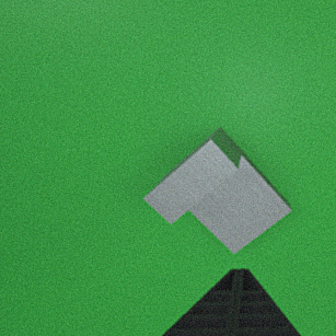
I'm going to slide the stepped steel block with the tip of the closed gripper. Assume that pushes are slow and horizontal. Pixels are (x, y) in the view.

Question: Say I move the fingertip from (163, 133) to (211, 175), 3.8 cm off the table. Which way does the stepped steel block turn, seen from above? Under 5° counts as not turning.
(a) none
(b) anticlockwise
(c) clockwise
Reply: c
